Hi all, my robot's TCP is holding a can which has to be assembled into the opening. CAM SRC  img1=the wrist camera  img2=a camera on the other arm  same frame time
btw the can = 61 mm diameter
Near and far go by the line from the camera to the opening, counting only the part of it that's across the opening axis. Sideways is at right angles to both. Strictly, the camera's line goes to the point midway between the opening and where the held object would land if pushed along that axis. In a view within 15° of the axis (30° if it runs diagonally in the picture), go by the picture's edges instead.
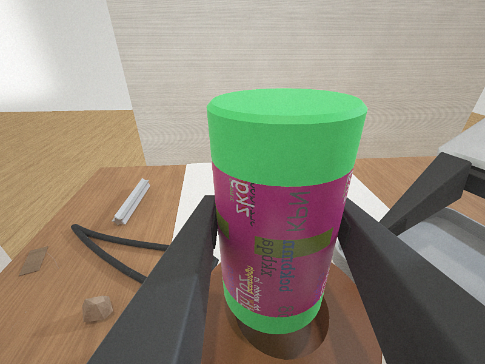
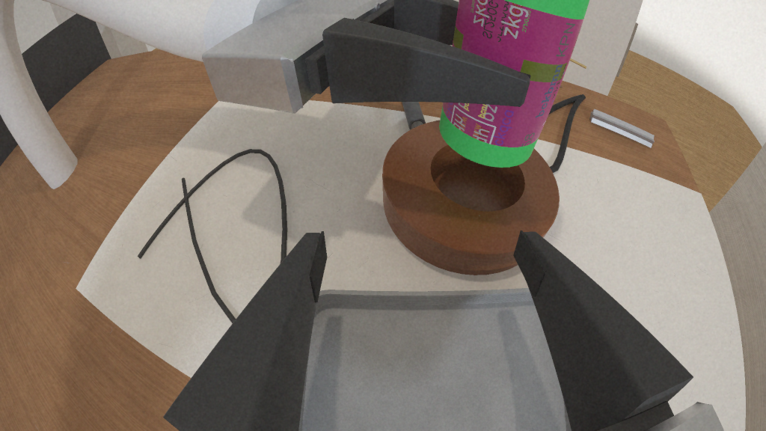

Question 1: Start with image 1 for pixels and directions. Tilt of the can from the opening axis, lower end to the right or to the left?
right
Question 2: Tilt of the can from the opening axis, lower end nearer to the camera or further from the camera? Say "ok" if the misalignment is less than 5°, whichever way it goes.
ok
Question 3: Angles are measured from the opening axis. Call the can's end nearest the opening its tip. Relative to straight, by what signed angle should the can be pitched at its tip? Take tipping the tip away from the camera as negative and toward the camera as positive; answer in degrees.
-2°
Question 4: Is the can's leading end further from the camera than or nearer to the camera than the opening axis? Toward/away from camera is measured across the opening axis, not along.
nearer
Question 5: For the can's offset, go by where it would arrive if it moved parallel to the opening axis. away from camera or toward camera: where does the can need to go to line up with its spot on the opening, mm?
away from camera, 3.5 mm
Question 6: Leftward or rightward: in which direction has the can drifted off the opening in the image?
Leftward
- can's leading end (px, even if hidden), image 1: (271, 285)
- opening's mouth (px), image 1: (280, 304)
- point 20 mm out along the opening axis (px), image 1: (283, 287)
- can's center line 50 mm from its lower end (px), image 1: (275, 223)
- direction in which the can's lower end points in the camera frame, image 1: [0.02, 0.87, 0.49]
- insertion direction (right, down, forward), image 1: [0.00, 0.85, 0.53]
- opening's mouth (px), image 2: (478, 172)
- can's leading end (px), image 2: (486, 135)
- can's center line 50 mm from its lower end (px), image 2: (506, 65)
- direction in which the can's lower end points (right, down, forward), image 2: [-0.02, 0.60, 0.80]
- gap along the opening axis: 0.0249 m
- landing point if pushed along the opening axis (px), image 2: (478, 163)
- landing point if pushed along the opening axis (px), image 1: (269, 307)
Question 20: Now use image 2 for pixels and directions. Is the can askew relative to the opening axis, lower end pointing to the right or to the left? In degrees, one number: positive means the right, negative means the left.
-2
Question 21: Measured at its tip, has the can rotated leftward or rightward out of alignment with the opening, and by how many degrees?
Leftward, 2°
